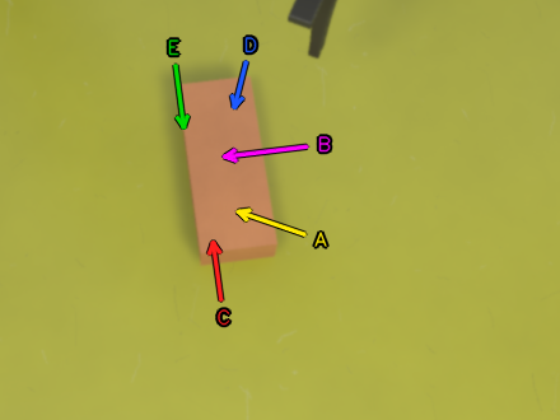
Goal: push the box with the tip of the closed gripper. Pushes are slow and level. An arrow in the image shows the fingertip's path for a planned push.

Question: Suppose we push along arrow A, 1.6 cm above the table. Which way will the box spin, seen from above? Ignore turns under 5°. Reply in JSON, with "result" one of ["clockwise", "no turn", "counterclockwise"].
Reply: {"result": "clockwise"}
